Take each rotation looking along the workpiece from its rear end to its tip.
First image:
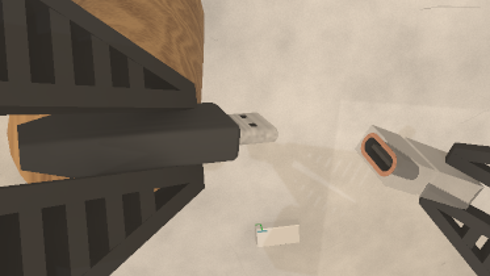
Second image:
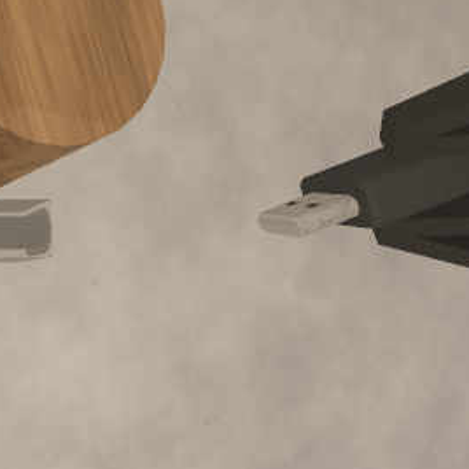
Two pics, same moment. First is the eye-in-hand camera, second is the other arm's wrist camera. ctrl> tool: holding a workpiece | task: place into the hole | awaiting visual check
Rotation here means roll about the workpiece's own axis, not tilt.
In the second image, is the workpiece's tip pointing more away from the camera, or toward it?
Toward

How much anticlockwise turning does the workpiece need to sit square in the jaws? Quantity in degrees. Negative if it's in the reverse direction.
26

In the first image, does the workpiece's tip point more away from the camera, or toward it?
Away

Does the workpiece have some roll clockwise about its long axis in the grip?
Yes
